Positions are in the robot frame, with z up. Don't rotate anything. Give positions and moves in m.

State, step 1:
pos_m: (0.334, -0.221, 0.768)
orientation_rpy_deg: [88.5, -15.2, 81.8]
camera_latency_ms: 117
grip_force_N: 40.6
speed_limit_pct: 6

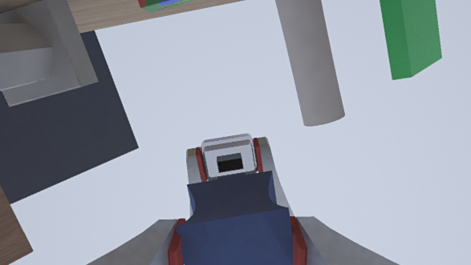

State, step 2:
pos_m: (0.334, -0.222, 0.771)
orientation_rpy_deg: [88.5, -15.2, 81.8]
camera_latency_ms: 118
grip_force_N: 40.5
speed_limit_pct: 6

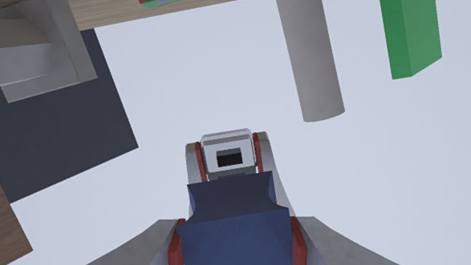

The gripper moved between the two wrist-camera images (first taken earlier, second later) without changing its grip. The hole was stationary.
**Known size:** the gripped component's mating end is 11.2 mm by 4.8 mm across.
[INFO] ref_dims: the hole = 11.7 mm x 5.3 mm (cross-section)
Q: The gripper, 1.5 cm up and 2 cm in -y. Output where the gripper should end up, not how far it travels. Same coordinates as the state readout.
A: (0.334, -0.242, 0.786)
